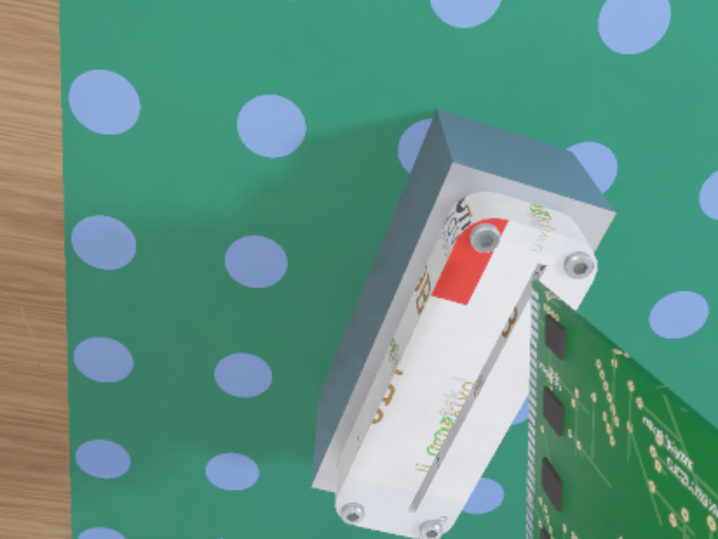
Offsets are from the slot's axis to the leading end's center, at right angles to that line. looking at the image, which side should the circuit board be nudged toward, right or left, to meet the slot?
left
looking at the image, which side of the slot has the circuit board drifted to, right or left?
right
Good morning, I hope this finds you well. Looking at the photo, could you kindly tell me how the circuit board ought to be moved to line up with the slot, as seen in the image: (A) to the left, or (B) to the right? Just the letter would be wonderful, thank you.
A
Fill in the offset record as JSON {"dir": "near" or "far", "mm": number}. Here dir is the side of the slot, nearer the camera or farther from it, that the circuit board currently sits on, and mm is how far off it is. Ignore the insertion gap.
{"dir": "near", "mm": 3}
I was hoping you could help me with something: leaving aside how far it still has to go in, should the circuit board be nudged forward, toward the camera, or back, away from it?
back
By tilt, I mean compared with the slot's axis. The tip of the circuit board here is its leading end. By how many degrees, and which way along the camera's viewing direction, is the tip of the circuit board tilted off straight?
16.8° away from the camera
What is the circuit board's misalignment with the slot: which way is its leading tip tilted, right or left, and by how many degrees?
Left, 10.2 degrees
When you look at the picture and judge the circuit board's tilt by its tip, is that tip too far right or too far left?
The tip is too far left.
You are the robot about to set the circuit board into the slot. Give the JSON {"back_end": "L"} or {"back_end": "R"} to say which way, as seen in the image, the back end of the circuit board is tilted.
{"back_end": "R"}
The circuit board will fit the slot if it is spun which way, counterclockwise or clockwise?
clockwise
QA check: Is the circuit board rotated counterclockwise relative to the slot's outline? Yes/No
Yes
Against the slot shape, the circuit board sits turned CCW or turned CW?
CCW
